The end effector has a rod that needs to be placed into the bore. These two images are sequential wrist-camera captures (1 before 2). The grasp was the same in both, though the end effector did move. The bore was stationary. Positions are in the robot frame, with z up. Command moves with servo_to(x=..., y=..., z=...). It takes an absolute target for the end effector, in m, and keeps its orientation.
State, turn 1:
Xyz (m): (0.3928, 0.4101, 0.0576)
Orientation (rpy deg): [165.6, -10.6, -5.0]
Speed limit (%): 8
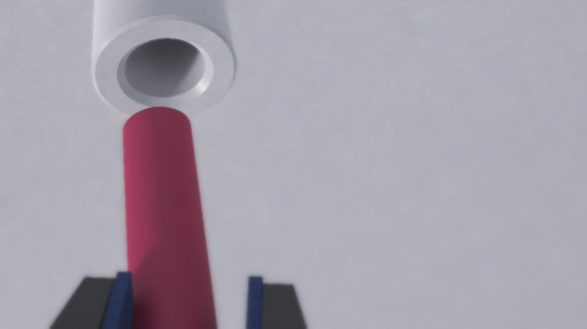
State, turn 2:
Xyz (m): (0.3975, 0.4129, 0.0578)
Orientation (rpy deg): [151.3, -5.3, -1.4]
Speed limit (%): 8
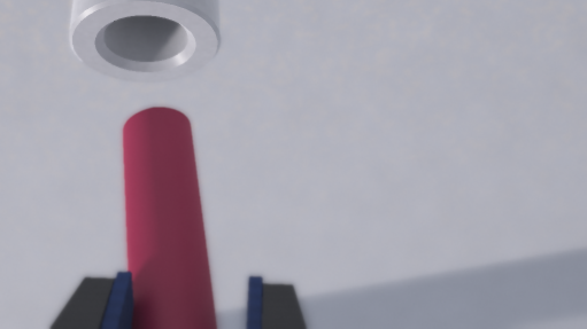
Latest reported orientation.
[151.3, -5.3, -1.4]
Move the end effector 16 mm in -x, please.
servo_to(x=0.3815, y=0.4129, z=0.0578)
